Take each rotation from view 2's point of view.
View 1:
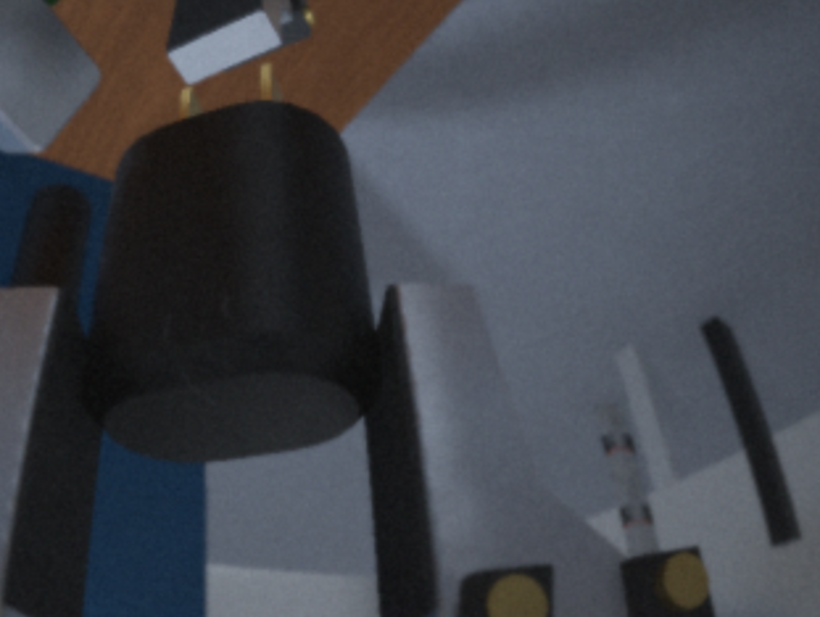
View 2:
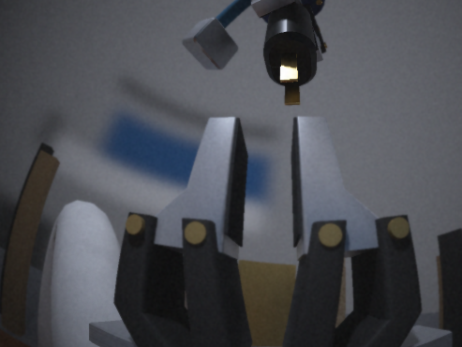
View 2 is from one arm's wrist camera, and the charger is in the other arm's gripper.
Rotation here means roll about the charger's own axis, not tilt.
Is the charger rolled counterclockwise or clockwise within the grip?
Clockwise
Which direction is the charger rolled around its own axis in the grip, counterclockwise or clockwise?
Clockwise
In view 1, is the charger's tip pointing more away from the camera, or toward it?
Away
